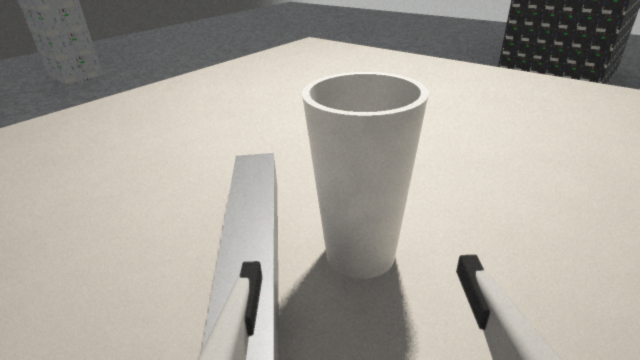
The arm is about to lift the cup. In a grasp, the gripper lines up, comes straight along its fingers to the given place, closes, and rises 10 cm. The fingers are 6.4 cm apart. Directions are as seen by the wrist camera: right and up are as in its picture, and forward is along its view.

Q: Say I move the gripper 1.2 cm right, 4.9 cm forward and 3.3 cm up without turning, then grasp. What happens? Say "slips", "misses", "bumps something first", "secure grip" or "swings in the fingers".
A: misses

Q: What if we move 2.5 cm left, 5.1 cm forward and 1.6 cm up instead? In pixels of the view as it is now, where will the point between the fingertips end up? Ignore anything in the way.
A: (292, 206)

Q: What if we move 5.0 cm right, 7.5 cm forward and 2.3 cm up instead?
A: (441, 190)
